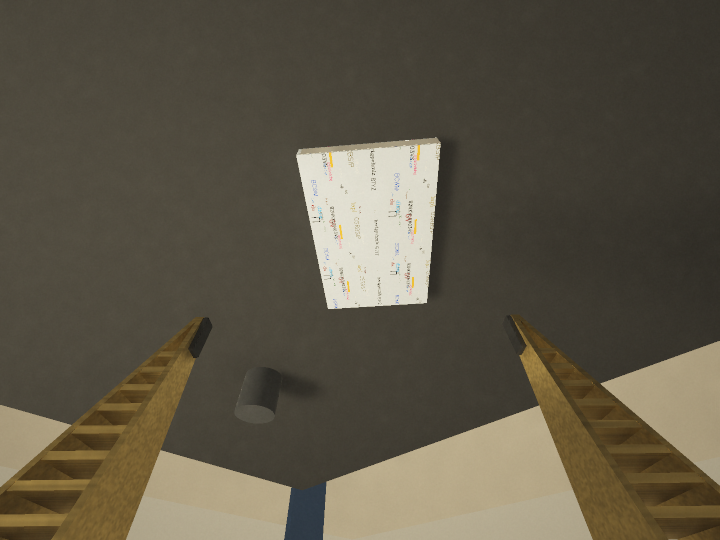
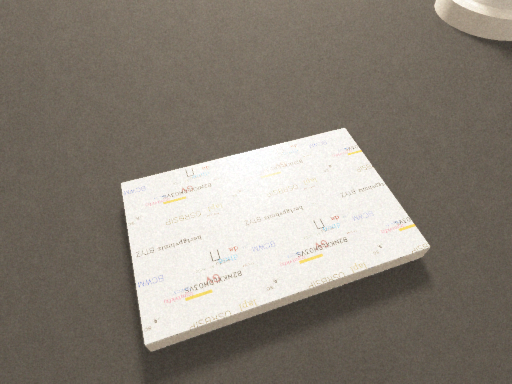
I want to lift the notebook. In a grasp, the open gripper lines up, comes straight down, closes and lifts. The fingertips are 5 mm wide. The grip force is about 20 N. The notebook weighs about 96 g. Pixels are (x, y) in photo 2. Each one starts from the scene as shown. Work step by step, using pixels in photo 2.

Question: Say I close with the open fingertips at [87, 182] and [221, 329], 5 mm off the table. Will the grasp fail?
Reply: Way in: clear.
The fingers overlap it by 6 mm from their tips.
They meet a corner or a slope.
That's too steep for friction to hold.
Answer: Yes

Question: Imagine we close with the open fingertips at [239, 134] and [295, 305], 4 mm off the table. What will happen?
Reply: Way in: clear.
The fingers overlap it by 7 mm from their tips.
Width at the pads: 83 mm
Once gripped, the pads press on it about 5° from head-on.
Weight: about 96 g
Center of mass: [265, 219], 1 mm horizontally from the middle of where it's gripped
The pads can hold that.
Answer: It's held firmly, and lifts cleanly.

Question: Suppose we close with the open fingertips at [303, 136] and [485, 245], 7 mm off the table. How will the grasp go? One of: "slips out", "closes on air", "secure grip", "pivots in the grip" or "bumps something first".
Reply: Way in: clear.
The fingers overlap it by 4 mm from their tips.
They meet a corner or a slope.
That's too steep for friction to hold.
Answer: slips out

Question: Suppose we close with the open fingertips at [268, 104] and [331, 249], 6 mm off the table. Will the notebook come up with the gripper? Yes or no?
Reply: Way in: a finger hits the notebook at [338, 246].
Answer: No

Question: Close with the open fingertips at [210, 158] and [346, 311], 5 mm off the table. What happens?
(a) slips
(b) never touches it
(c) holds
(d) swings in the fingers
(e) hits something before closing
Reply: Way in: clear.
The fingers overlap it by 6 mm from their tips.
Width at the pads: 87 mm
Once gripped, the pads press on it about 15° from head-on.
Weight: about 96 g
Center of mass: [265, 219], 2 mm horizontally from the middle of where it's gripped
The pads can hold that.
Answer: c

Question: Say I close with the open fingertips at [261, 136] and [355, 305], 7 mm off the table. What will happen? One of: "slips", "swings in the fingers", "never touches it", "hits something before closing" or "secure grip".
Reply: Way in: clear.
The fingers overlap it by 5 mm from their tips.
Width at the pads: 82 mm
Once gripped, the pads press on it head-on.
Weight: about 96 g
Center of mass: [265, 219], 19 mm horizontally from the middle of where it's gripped
The pads can hold that.
Answer: secure grip

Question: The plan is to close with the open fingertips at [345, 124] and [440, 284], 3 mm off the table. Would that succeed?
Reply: Way in: clear.
The fingers overlap it by 8 mm from their tips.
They meet a corner or a slope.
That's too steep for friction to hold.
Answer: No.

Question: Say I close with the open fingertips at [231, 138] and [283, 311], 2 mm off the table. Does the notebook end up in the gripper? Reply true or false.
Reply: Way in: clear.
The fingers overlap it by 9 mm from their tips.
Width at the pads: 83 mm
Once gripped, the pads press on it head-on.
Weight: about 96 g
Center of mass: [265, 219], 4 mm horizontally from the middle of where it's gripped
The pads can hold that.
Answer: true
